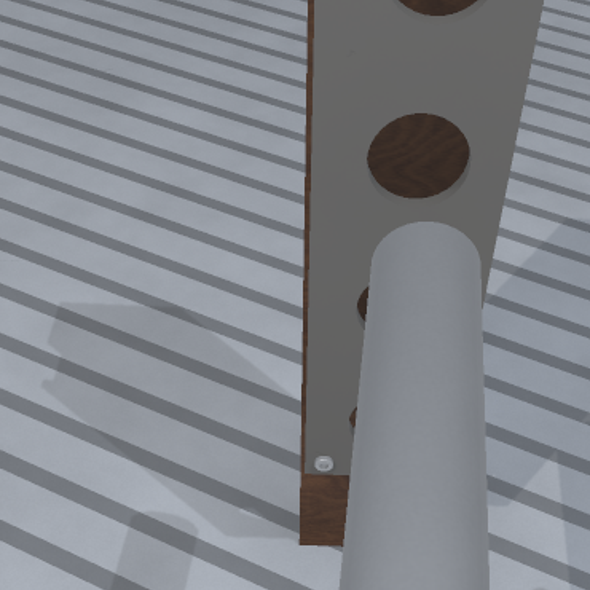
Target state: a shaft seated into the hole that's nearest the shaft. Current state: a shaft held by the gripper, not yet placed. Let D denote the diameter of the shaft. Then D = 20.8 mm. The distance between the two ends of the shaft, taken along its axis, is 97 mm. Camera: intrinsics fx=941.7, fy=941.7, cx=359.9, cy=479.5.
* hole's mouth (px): [418, 162]
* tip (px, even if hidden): [426, 262]
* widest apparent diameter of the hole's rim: 105 px
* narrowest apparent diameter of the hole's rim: 93 px
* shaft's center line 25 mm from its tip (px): [422, 348]
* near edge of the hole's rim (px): [414, 113]
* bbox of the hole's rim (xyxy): [366, 113, 470, 207]
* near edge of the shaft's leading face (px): [423, 224]
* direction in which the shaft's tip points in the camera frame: [0.07, -0.75, 0.66]
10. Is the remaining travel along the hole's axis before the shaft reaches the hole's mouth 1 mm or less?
no
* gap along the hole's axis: 32.8 mm
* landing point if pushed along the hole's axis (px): [418, 169]
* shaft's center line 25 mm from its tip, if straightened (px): [432, 350]
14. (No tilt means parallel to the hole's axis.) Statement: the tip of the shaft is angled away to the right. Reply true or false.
true
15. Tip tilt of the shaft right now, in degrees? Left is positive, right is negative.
-3.9°
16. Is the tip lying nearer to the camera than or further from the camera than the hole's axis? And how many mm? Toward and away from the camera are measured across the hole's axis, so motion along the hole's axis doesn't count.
1.6 mm further
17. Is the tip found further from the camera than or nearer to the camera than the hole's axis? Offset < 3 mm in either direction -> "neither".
neither
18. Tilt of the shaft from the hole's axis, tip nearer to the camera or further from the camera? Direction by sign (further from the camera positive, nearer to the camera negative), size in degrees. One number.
1.0
